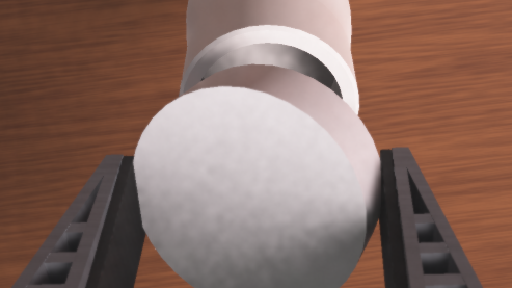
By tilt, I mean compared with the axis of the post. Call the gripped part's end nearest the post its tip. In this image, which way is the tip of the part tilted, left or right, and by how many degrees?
Right, 21 degrees
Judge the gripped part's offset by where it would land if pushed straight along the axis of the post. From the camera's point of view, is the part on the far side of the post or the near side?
The far side
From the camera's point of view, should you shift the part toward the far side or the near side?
The near side
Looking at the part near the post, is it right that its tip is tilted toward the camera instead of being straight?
No
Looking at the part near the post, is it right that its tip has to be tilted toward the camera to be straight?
Yes
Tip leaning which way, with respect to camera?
Away from the camera.
